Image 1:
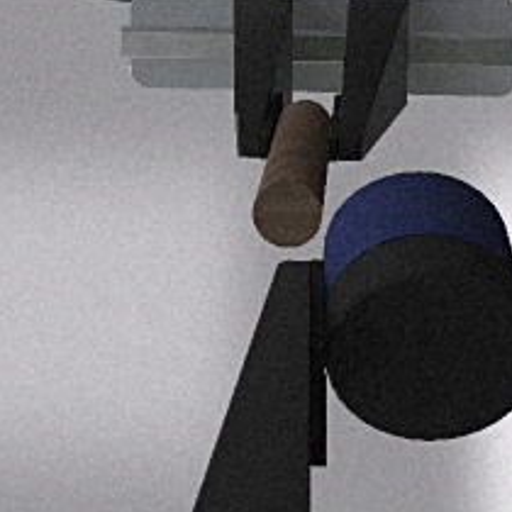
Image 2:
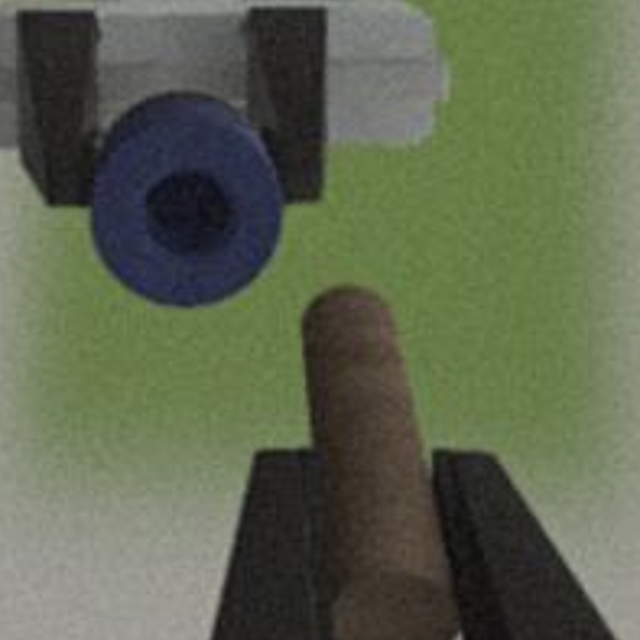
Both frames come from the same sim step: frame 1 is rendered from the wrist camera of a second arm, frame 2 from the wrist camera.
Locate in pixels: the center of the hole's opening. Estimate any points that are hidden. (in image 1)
x=415, y=249
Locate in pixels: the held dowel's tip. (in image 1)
x=287, y=214
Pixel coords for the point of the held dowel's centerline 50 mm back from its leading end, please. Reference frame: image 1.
x=304, y=129
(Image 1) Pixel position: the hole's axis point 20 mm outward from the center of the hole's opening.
x=405, y=178
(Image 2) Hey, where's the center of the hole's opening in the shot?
x=186, y=214
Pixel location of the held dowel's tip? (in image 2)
x=348, y=326
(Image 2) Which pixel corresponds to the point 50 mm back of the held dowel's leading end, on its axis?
x=391, y=607
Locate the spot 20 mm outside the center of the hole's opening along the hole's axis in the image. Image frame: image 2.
x=190, y=255
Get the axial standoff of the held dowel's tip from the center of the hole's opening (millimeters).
22.5 mm
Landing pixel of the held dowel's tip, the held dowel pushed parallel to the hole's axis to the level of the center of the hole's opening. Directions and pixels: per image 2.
x=326, y=274
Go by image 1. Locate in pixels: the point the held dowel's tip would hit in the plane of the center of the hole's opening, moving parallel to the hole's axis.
x=283, y=297
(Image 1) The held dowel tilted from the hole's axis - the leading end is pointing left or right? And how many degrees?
left, 2°
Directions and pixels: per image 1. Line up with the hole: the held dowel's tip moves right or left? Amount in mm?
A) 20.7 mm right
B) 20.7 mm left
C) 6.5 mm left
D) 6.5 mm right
A
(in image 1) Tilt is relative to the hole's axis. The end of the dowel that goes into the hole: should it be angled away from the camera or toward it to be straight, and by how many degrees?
Away from the camera, 13°
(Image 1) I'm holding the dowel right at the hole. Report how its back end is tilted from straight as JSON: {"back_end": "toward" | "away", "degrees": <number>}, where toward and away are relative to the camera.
{"back_end": "away", "degrees": 13}
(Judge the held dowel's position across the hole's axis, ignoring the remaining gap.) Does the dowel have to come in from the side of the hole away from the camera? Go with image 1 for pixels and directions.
Yes
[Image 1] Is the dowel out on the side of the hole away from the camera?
Yes
